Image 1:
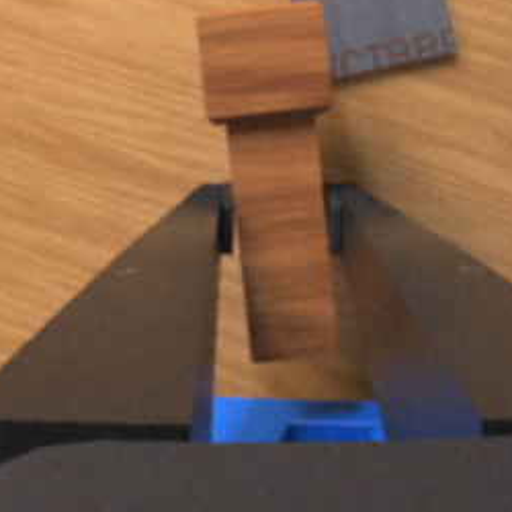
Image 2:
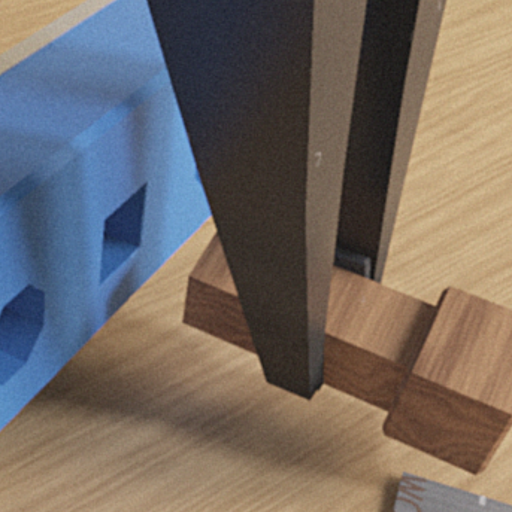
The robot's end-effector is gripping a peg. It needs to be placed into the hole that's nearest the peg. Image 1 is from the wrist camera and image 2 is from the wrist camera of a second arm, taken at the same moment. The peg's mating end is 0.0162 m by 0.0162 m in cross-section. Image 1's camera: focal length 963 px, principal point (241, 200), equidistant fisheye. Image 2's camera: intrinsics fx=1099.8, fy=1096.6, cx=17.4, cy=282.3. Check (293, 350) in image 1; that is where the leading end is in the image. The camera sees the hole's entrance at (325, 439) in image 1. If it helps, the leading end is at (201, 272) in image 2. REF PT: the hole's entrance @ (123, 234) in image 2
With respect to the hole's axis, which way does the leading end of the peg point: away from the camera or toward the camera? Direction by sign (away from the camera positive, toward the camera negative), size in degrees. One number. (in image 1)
-5
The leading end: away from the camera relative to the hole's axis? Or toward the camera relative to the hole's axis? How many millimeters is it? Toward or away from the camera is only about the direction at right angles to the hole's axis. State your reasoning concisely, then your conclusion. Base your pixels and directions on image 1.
Image 1: leading end at (293, 350), hole at (325, 439)
Image 2: leading end at (201, 272), hole at (123, 234)
Let g be the gap along the axis, d the offset away from image 1's camera, and s the offset to the right in image 1
s ≈ -5.6 mm
In image 1 it looks 17.5 mm out along the axis: 0.92 g + 0.39 d + 0.01 s = 17.5
In image 2 it looks 1.4 mm across the axis (down is positive): 0.65 d + 0.76 s = 1.4
Solving: g = 15.4 mm, d = 8.7 mm
Final answer: Away, 8.7 mm
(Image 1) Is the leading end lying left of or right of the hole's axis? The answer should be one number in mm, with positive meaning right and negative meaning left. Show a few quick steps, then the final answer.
Leading end at (293, 350), hole at (325, 439)
Gap along the axis ≈ 15.4 mm
Pushed straight in, it lands at (295, 423)
Its miss has a component of 29.0 px left
Scale that way ≈ 5.17 px/mm
Offset = 29.0 / 5.17 = 5.6 mm
Final answer: -5.6
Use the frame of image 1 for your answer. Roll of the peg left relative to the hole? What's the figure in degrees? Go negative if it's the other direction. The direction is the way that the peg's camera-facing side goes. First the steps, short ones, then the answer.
Across its leading end, its midline runs from (251, 354) to (334, 345)
Matched to the hole, that would run from (252, 352) to (334, 347)
So it's rolled about 14° right
Final answer: -14
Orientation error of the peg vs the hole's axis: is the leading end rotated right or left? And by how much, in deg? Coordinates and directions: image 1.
Right, 3 degrees
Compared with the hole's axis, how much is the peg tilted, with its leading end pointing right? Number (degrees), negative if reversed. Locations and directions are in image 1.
3
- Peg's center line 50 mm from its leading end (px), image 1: (266, 90)
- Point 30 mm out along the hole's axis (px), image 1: (320, 286)
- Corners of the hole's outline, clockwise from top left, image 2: (104, 220), (147, 182), (140, 248), (99, 287)
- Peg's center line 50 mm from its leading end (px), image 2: (439, 370)
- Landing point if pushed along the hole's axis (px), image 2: (137, 247)
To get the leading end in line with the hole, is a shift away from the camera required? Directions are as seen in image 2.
No
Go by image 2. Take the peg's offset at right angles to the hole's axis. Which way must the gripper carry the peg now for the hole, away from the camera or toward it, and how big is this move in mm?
Toward the camera, 10.2 mm.
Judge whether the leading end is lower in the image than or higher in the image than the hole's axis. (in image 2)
Lower
